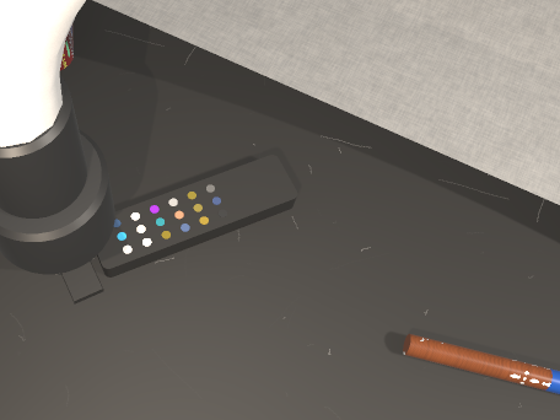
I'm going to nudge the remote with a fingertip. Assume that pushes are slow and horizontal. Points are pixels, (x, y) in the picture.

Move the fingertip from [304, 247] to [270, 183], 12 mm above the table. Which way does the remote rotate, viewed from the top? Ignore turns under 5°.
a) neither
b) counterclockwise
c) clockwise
b
